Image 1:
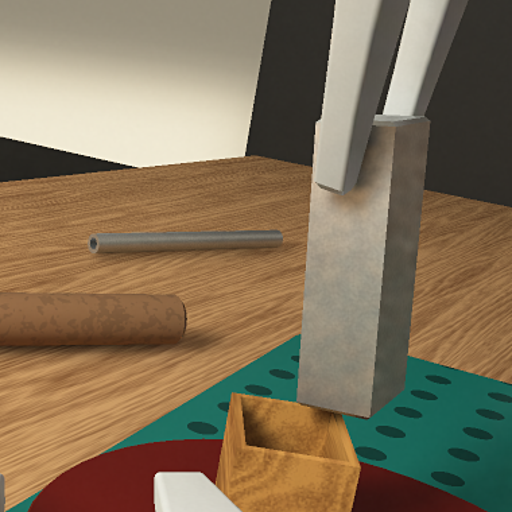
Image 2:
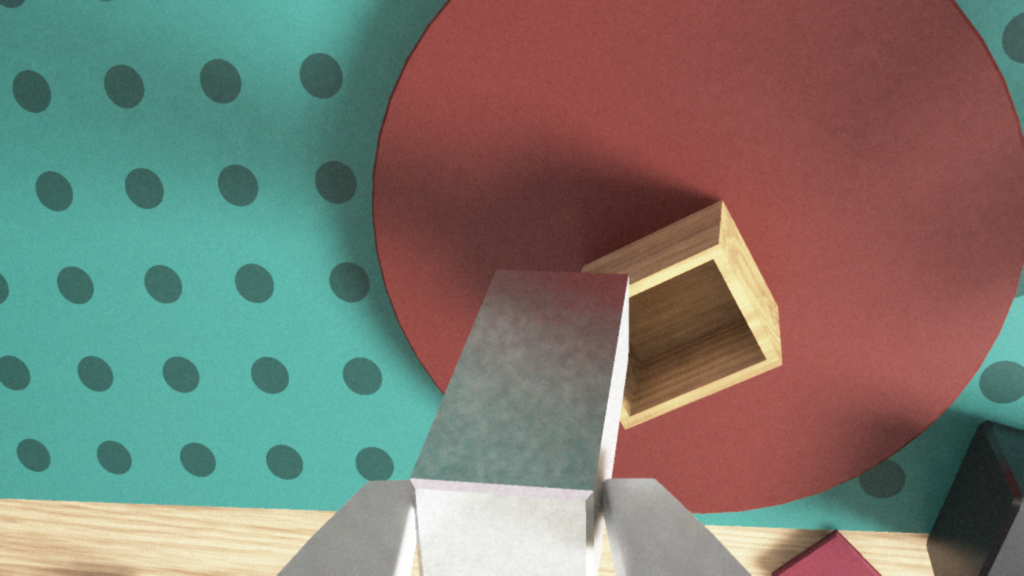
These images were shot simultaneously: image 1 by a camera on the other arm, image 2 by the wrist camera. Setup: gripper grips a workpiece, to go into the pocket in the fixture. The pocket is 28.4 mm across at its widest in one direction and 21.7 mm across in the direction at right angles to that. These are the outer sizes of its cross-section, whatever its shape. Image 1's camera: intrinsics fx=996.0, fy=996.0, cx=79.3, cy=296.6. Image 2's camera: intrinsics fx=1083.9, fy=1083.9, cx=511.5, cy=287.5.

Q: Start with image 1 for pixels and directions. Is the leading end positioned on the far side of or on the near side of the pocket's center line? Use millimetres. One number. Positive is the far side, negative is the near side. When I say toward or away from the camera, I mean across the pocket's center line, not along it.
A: 17
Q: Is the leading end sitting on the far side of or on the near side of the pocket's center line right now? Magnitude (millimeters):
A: Far side, 17 mm
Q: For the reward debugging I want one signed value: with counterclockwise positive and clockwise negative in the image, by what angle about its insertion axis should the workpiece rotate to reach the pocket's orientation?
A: 28.7°
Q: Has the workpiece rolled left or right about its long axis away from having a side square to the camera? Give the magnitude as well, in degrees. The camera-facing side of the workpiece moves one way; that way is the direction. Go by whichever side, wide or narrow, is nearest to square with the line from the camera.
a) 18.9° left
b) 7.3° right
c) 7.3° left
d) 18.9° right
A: a
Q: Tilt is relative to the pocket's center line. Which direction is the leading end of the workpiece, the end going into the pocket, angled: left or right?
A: right
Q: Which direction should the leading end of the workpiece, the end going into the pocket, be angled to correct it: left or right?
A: left
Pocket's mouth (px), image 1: [291, 427]
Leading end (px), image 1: [351, 399]
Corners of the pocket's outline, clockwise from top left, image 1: [240, 396], [332, 411], [349, 461], [245, 445]
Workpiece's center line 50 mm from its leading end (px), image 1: [368, 186]
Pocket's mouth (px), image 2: [670, 340]
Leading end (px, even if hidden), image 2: [563, 311]
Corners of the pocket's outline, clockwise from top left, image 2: [575, 321], [713, 258], [766, 359], [629, 416]
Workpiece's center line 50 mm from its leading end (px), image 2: [520, 473]
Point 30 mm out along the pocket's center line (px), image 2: [657, 412]
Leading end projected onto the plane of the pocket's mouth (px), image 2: [566, 304]
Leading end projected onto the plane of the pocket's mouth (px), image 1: [348, 413]
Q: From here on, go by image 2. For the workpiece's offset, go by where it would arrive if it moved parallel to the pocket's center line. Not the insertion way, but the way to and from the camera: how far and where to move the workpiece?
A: 1 mm farther from the camera
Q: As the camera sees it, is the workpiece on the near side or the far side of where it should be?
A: the near side
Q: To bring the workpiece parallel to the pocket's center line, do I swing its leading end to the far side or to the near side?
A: Far side
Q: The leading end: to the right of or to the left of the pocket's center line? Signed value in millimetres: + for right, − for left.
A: -20
